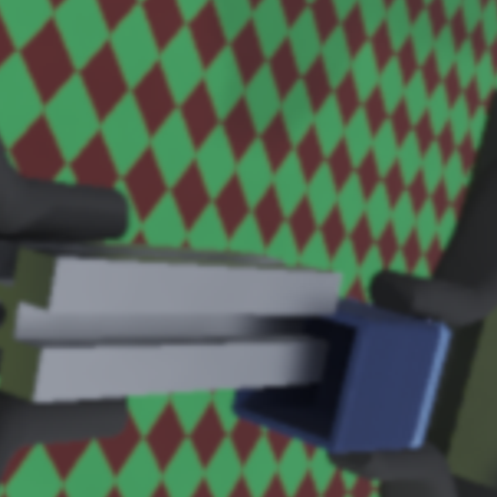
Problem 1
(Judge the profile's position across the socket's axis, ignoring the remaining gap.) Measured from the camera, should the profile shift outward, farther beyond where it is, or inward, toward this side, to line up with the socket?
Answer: Inward
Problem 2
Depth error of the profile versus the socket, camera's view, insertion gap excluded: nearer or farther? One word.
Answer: farther
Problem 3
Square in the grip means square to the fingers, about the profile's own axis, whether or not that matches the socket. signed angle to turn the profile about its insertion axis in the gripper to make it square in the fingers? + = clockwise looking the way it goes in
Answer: -13°
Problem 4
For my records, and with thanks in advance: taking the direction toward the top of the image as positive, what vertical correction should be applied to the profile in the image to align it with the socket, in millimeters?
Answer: -7.2 mm
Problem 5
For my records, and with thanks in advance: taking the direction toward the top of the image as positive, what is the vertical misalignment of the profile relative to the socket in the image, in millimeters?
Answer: +7.2 mm
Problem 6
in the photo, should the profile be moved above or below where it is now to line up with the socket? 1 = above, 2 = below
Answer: 2
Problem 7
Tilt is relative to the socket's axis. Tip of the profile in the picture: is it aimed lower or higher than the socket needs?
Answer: higher
